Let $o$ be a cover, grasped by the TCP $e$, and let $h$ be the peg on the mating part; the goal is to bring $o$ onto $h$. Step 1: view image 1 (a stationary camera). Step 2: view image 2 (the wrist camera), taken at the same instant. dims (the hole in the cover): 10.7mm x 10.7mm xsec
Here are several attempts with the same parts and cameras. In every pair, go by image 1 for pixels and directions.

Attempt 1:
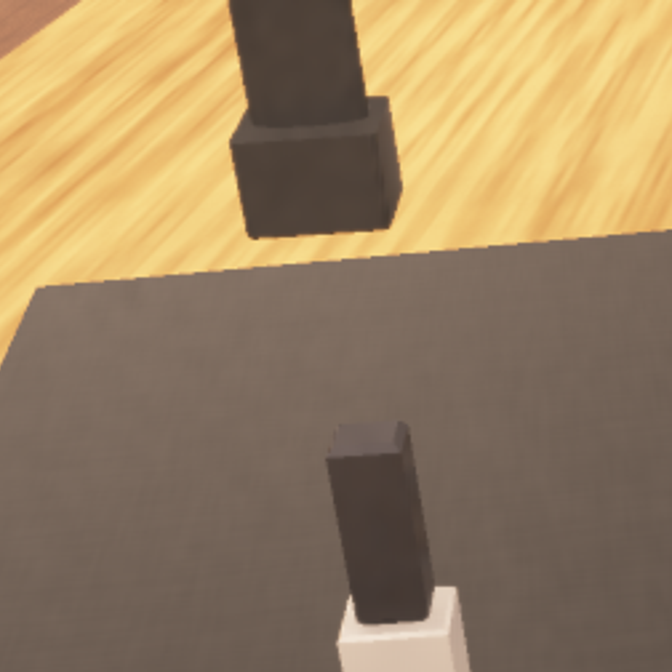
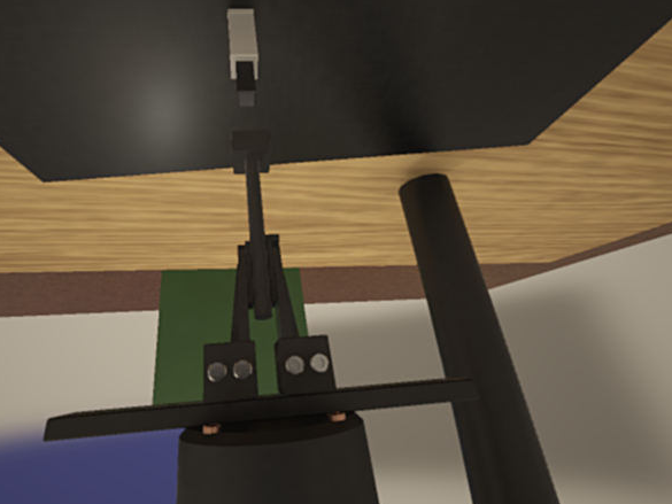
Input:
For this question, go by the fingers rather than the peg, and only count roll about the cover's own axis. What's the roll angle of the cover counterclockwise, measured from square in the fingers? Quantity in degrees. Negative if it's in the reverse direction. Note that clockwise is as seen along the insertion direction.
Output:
0.0
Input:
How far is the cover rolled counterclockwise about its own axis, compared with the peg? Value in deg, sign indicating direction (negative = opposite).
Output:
0.0
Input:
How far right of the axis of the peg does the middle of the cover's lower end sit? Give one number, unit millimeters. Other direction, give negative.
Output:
0
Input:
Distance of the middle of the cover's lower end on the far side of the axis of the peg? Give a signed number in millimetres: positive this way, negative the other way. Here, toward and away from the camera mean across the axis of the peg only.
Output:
0
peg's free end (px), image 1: (366, 433)
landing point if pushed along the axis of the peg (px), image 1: (366, 433)

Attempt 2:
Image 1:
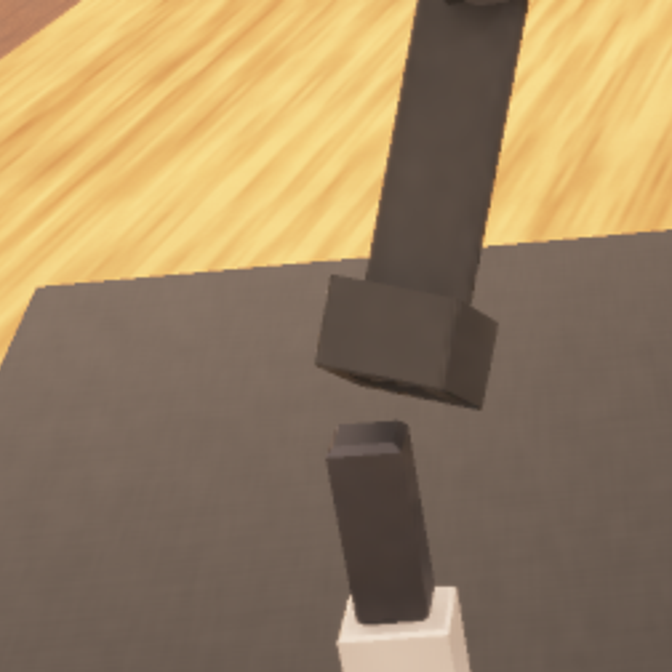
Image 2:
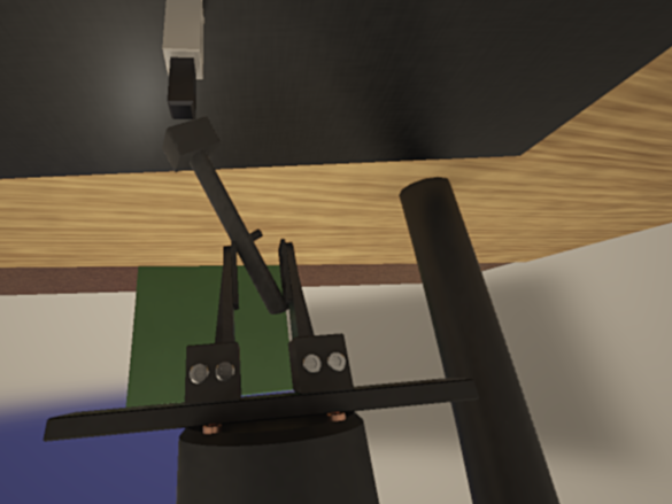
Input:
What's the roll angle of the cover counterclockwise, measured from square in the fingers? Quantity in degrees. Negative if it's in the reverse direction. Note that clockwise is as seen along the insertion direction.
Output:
-21.8
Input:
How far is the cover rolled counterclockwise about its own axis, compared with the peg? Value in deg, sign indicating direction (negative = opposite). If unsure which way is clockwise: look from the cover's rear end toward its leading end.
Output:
-14.6
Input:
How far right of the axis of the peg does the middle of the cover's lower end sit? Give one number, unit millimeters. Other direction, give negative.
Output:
5
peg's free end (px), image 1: (366, 433)
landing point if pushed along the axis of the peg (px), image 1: (406, 429)

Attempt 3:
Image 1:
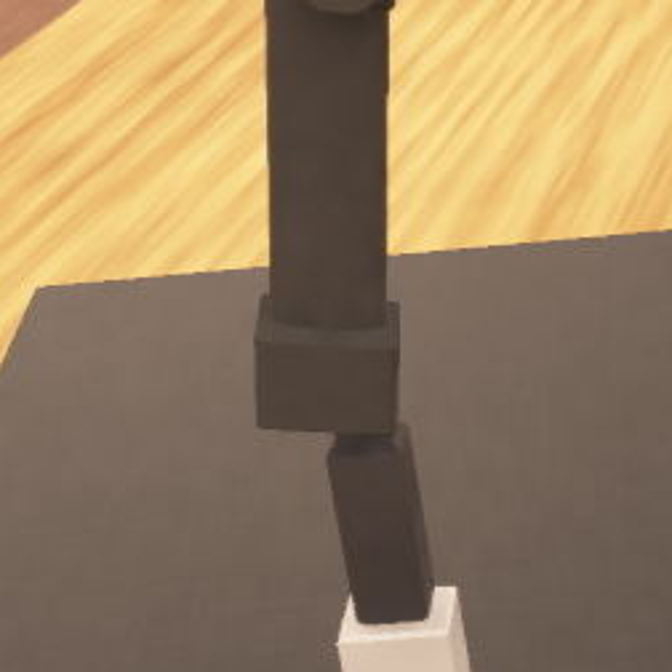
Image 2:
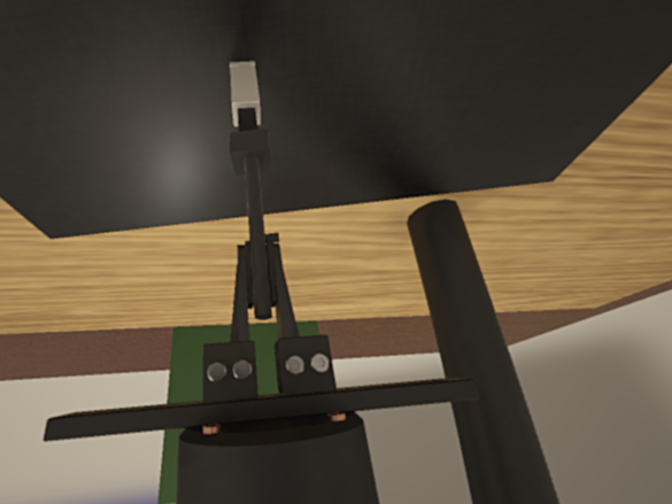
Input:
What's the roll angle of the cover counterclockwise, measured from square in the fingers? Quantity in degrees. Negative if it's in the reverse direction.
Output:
6.9
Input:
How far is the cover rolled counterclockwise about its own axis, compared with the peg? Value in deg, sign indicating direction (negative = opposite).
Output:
4.5
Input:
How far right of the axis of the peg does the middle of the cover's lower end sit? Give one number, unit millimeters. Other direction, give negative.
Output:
-4
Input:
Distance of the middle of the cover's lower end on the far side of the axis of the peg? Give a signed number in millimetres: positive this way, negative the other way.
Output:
1
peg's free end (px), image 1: (366, 433)
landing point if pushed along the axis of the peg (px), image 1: (334, 434)

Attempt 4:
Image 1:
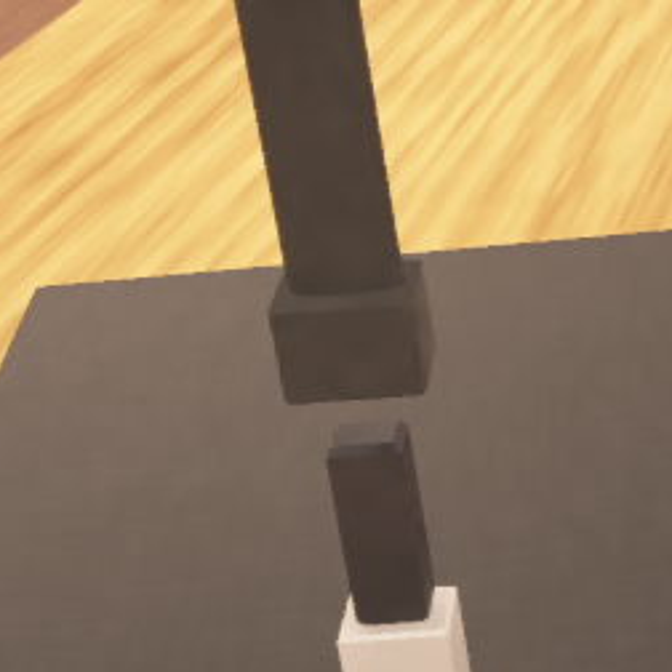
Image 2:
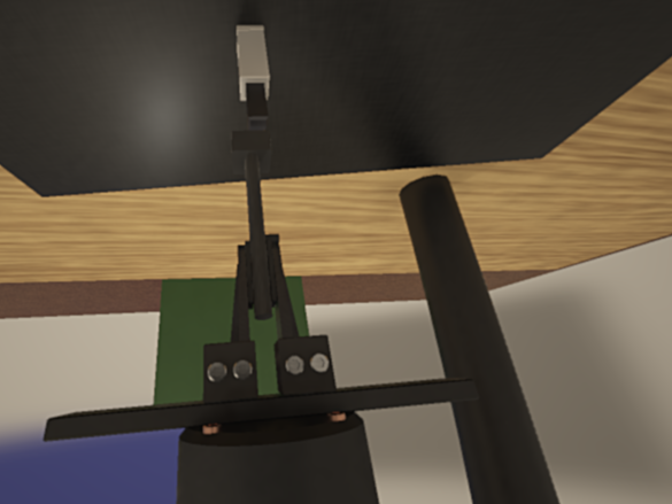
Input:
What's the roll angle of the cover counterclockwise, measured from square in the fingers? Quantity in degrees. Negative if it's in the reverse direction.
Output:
0.0
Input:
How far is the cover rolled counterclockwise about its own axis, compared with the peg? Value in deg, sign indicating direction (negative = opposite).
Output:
0.0
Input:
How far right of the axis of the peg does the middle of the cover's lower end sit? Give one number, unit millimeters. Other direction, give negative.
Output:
1
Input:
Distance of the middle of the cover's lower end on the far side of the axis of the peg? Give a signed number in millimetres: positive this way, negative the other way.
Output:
-5
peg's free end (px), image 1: (366, 433)
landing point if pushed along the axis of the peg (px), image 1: (374, 445)

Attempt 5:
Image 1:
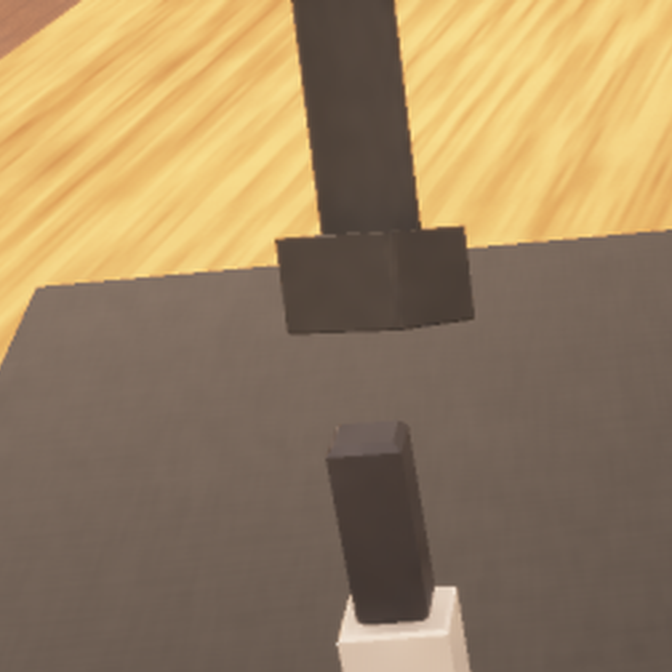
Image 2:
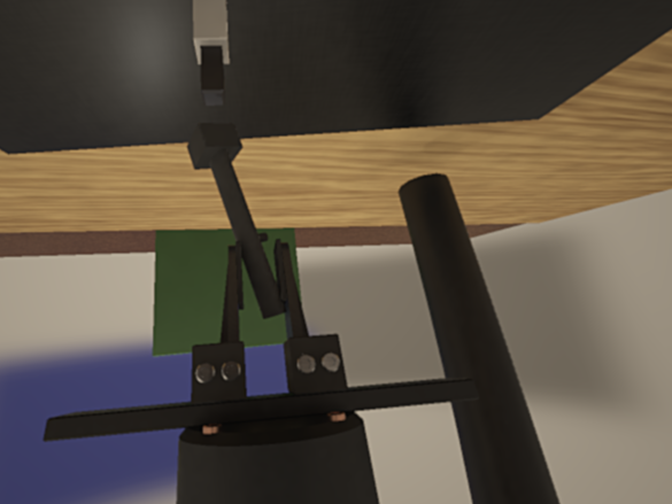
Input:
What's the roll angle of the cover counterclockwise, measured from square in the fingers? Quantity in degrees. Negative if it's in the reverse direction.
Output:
-27.0
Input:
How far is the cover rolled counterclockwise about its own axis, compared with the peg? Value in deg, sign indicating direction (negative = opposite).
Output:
-27.0
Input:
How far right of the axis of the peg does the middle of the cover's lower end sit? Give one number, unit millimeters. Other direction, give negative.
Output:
4
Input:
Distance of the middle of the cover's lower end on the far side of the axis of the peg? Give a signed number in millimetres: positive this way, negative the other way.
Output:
-3
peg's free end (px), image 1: (366, 433)
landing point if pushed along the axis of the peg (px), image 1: (401, 437)

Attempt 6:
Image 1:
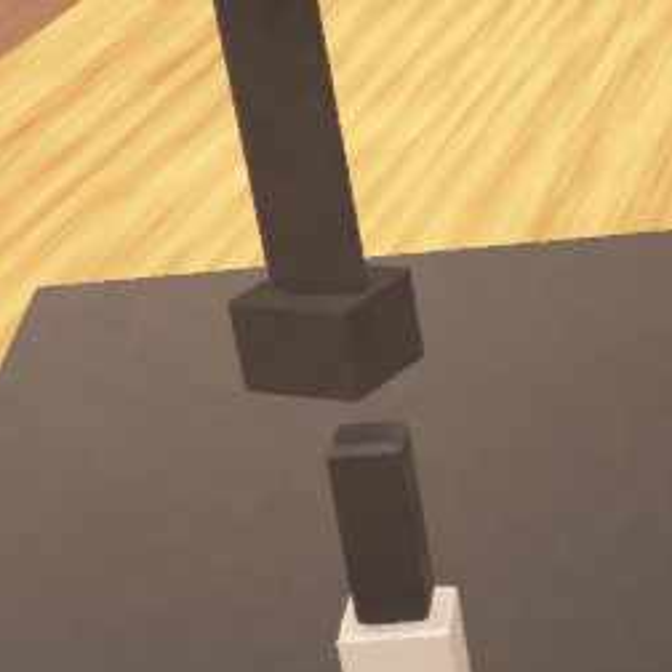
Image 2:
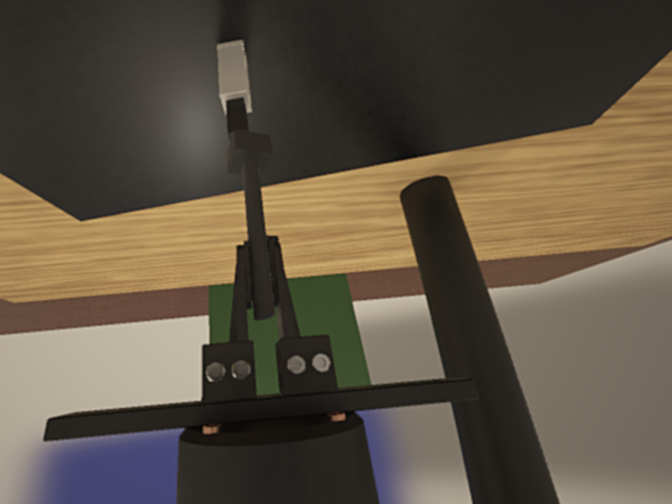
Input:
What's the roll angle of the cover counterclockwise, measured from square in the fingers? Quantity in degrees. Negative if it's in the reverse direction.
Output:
-15.7
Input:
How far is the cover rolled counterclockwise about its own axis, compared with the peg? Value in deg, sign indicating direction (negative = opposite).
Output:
-25.4
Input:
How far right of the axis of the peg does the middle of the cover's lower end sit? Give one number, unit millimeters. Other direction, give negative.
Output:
-2
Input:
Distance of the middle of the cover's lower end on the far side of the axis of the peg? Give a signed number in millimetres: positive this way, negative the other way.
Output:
5
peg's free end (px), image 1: (366, 433)
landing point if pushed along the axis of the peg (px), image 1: (344, 422)
